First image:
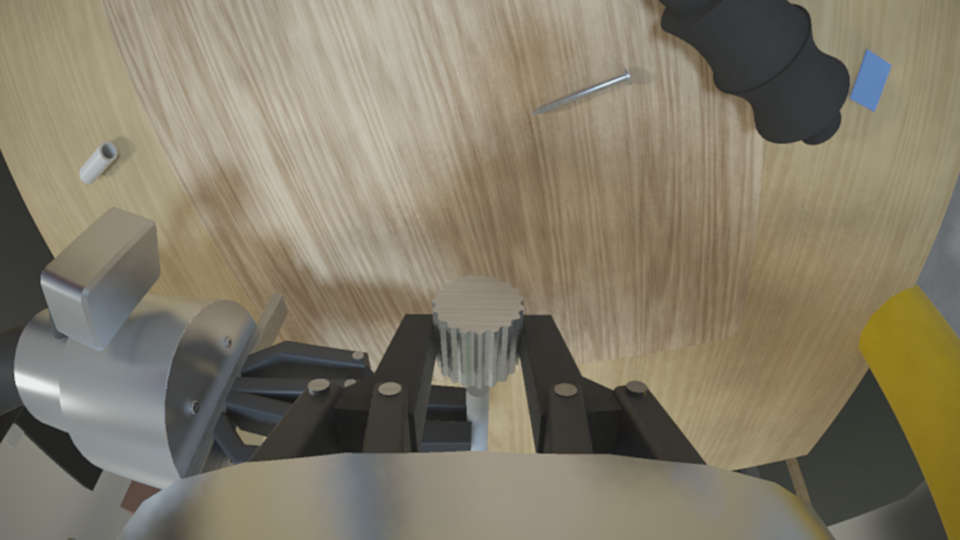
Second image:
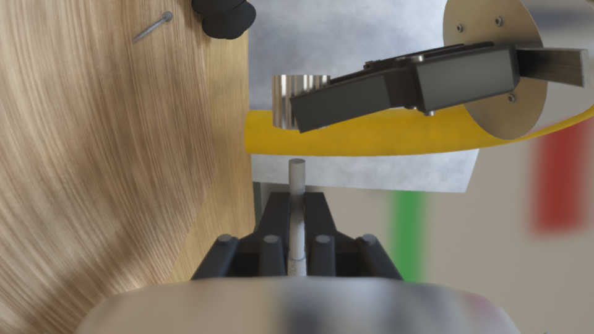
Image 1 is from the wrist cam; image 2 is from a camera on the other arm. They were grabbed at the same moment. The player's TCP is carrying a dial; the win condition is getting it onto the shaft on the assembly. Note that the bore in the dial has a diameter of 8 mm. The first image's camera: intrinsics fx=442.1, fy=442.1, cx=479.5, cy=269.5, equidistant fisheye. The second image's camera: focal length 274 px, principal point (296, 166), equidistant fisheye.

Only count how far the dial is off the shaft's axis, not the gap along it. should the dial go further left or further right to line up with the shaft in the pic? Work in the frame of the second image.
further left
